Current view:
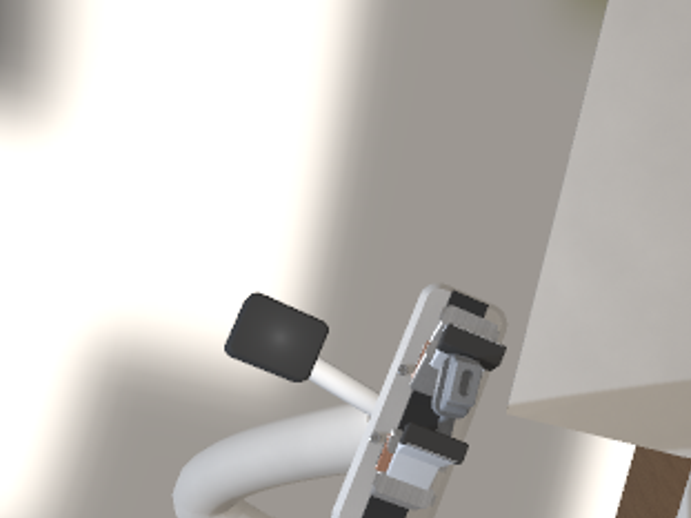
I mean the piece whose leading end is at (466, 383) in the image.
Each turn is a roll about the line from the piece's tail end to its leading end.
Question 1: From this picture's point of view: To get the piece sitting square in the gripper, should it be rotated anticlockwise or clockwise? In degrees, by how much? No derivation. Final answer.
Clockwise, 9°

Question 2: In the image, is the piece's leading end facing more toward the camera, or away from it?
Toward

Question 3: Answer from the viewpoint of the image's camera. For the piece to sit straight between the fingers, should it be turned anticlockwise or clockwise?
Clockwise
